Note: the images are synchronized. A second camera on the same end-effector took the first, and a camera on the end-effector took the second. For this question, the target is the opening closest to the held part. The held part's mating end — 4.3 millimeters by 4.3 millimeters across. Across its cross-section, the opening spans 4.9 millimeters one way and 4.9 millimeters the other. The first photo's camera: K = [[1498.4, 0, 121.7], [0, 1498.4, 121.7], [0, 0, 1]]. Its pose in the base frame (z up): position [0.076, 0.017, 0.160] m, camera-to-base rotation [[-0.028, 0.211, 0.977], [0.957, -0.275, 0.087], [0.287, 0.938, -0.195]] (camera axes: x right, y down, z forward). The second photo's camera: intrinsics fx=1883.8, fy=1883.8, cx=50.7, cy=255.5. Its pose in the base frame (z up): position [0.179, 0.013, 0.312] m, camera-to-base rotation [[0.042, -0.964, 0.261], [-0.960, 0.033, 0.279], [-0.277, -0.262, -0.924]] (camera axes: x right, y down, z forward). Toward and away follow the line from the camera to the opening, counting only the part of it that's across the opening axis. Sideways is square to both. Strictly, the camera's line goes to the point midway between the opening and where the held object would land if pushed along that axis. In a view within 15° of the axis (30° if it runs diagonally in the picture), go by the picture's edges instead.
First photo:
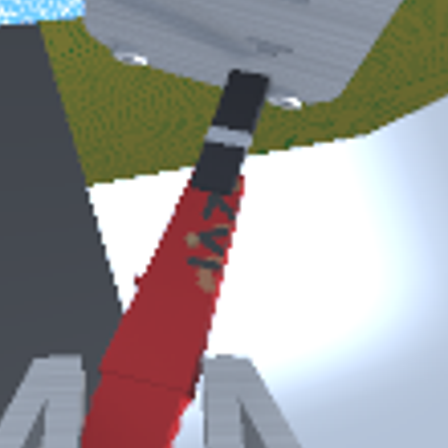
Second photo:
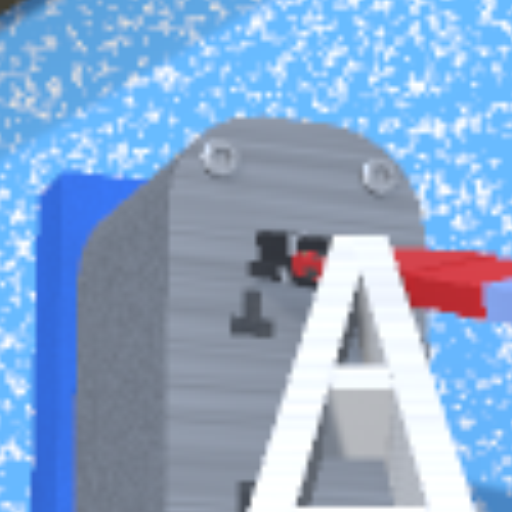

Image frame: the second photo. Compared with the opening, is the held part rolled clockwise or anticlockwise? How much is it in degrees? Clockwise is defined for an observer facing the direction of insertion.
Unclear from this view: somewhere between 7 deg anticlockwise and 35 deg anticlockwise. I'd look again from closer, or from another side.
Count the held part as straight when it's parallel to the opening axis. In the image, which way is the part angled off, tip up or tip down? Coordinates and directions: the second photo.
Tip up
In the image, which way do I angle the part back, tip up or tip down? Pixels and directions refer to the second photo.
Tip down
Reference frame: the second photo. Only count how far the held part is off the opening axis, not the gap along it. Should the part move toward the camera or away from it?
toward
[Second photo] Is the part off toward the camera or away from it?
away
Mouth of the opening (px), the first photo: (267,48)
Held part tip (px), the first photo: (252,83)
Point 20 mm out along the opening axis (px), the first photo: (216,234)
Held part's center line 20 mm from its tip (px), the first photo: (196,243)
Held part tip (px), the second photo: (264,251)
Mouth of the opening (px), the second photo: (252,313)
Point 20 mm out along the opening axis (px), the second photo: (336,264)
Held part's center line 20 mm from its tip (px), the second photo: (359,266)
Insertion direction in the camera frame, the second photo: [-0.29, 0.25, 0.92]
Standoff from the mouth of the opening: 2.5 mm
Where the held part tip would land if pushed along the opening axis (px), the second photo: (255,257)
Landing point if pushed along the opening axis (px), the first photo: (258,61)
